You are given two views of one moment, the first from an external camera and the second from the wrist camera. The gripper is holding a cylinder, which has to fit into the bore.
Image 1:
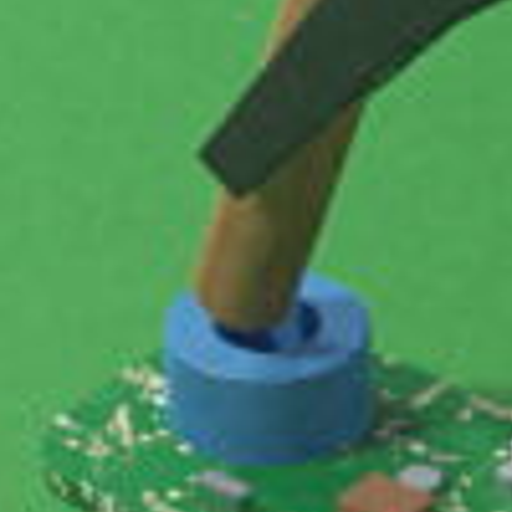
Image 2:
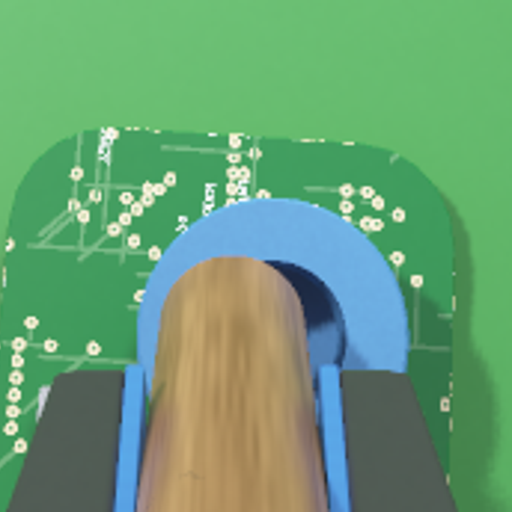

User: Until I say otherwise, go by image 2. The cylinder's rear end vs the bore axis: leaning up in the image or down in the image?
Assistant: down
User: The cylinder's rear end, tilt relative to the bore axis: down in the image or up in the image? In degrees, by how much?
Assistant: down, 19°
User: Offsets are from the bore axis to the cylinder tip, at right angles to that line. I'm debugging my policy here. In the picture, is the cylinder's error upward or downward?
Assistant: Upward
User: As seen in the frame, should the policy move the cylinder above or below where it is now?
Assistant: Below
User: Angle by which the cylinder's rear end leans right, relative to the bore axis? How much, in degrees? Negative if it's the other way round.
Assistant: -1
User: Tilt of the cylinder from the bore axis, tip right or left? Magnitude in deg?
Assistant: right, 1°
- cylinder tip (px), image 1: (242, 292)
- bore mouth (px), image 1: (267, 322)
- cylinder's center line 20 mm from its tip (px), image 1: (277, 191)
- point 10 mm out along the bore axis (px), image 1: (266, 263)
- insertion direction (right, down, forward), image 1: [0.01, 0.83, 0.56]
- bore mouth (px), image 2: (272, 336)
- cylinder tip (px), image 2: (232, 326)
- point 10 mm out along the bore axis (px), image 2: (276, 336)
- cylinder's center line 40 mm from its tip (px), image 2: (232, 491)
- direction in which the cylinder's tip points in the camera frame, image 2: [0.00, -0.04, 1.00]
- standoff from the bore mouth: 7.2 mm
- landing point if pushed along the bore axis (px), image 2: (231, 327)
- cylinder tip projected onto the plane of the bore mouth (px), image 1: (243, 334)
